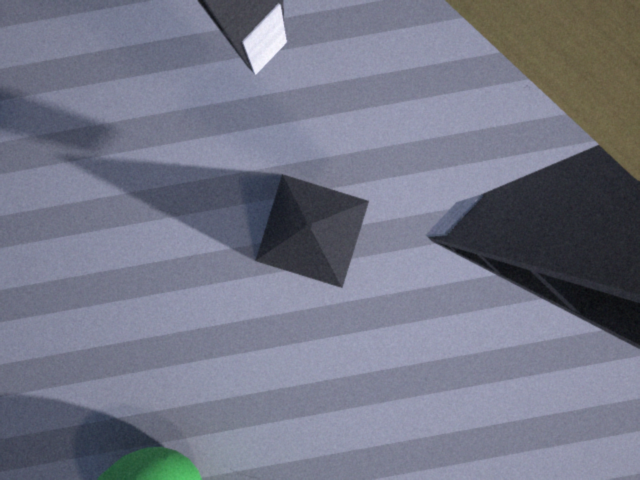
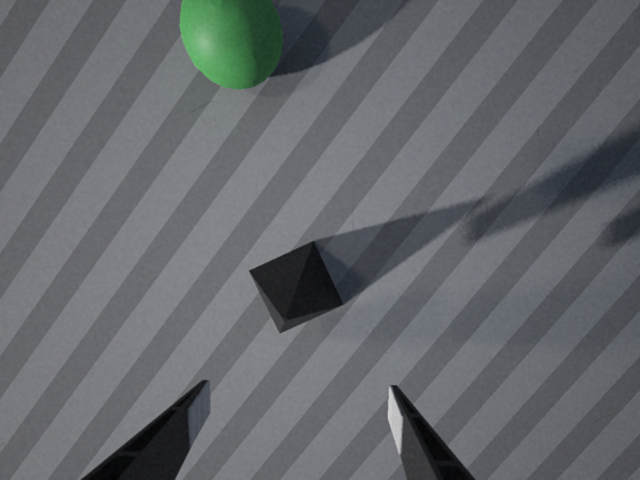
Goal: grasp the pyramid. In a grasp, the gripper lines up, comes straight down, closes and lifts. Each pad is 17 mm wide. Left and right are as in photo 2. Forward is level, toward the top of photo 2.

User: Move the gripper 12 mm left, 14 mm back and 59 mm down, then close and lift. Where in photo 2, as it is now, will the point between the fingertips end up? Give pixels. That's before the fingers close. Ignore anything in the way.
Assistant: (289, 366)

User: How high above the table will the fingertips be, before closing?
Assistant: 20 mm

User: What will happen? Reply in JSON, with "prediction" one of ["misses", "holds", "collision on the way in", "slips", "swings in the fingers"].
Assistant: {"prediction": "misses"}

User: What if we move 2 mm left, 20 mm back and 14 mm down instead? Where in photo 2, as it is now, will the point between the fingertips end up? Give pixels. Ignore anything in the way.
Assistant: (297, 416)
